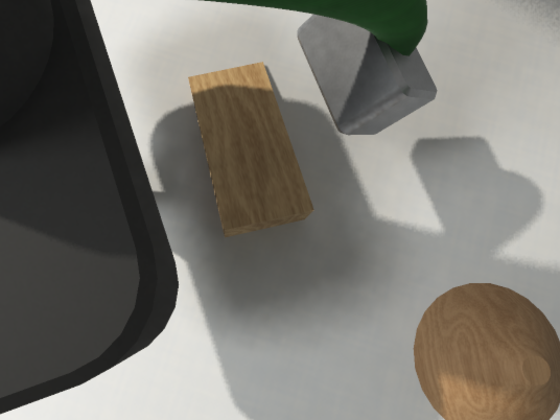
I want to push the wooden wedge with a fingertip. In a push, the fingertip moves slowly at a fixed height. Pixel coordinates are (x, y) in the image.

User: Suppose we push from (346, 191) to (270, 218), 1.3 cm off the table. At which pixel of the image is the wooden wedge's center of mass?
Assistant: (250, 162)

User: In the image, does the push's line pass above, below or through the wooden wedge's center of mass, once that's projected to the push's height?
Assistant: Below it

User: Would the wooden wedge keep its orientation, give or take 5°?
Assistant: No.
